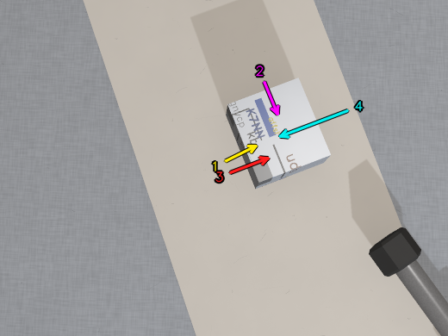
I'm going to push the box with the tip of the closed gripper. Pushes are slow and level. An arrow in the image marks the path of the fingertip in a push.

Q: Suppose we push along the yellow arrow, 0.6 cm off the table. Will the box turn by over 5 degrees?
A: No
